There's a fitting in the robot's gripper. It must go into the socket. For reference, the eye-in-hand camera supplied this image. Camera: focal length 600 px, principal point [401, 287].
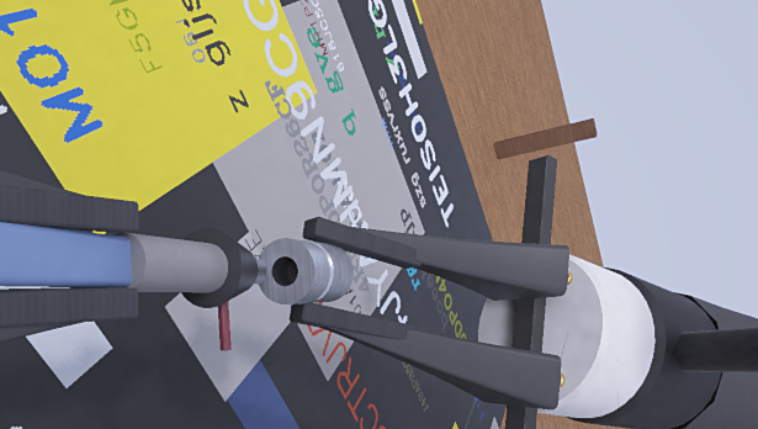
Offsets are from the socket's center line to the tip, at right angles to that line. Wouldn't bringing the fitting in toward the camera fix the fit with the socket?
Yes
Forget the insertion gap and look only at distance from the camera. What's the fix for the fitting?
Move it toward the camera.
